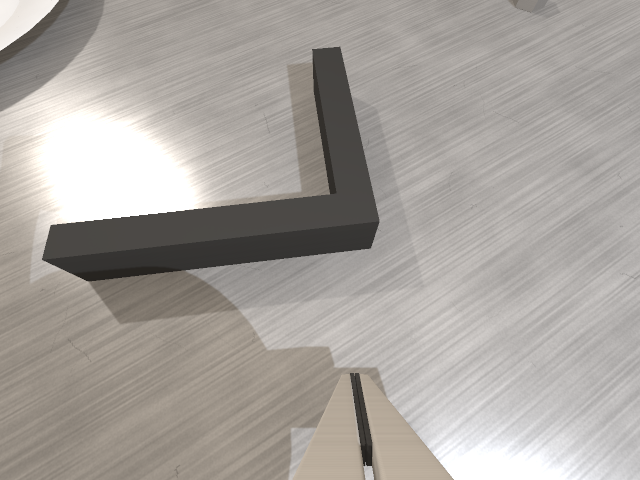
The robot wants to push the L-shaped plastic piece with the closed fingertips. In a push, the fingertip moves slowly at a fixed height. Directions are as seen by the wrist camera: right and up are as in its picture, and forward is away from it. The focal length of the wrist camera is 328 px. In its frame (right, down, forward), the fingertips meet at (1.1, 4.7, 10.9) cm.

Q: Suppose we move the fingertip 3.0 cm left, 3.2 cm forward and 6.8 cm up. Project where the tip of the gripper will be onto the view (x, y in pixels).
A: (276, 191)

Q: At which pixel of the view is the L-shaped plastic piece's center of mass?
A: (275, 189)

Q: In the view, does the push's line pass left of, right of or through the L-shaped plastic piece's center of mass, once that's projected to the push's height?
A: Through it

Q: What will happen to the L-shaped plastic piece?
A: It slides along with almost no turn.

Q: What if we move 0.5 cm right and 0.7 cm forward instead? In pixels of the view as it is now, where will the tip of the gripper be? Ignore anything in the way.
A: (365, 372)

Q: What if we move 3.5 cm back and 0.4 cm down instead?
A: (370, 466)
